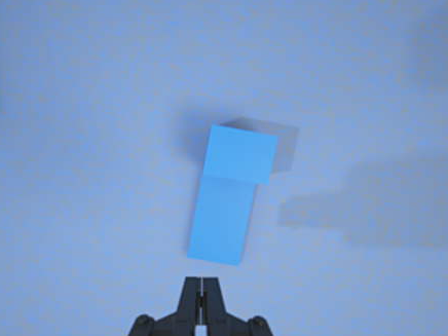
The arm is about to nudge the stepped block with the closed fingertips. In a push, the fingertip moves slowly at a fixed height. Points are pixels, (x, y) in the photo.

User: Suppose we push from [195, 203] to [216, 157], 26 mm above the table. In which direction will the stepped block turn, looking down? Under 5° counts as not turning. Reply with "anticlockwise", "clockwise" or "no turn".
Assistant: clockwise
